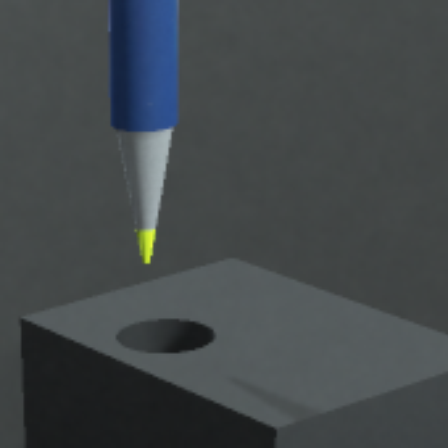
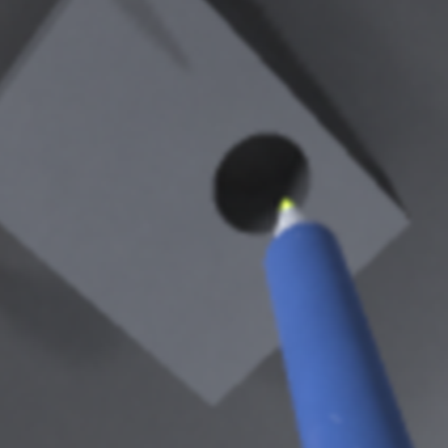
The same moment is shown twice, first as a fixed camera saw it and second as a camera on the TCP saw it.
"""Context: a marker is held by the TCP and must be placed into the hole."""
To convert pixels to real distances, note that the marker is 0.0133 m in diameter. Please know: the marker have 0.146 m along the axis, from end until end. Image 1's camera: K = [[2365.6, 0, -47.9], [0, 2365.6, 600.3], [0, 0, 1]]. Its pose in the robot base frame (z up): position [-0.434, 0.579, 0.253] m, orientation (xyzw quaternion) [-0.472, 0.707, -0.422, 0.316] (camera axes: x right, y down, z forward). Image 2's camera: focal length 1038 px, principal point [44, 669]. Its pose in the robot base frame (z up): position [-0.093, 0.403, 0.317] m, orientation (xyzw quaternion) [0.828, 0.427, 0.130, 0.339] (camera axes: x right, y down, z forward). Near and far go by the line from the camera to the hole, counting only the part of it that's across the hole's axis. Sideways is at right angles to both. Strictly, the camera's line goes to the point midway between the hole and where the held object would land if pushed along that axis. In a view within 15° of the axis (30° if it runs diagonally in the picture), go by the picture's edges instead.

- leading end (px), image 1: [146, 262]
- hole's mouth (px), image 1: [165, 336]
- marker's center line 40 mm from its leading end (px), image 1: [143, 64]
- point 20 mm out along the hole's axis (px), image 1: [164, 242]
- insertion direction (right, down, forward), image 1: [0.05, 0.89, 0.44]
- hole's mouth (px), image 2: [261, 185]
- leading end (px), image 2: [286, 204]
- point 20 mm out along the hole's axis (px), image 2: [269, 218]
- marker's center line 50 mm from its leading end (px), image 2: [316, 309]
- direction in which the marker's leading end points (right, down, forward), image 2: [0.07, -0.67, 0.74]
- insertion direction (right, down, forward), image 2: [0.07, -0.67, 0.74]
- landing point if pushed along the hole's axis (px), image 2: [279, 178]
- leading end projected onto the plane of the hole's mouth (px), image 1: [147, 337]
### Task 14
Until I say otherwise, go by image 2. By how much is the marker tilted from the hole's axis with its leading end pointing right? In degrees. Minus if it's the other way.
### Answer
0.0
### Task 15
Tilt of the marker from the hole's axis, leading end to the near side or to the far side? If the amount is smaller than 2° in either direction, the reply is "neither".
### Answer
neither
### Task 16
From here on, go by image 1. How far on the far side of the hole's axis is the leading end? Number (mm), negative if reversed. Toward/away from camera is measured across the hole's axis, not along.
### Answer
-1
